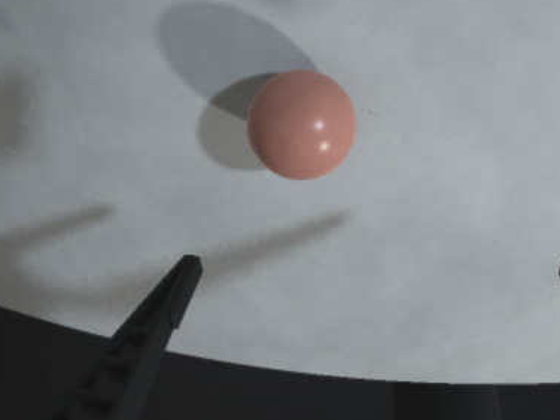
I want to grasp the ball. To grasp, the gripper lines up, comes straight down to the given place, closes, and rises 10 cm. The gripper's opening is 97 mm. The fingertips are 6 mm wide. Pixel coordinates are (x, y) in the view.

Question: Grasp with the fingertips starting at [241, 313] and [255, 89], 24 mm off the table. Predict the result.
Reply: A finger catches its edge, and pushes it aside.
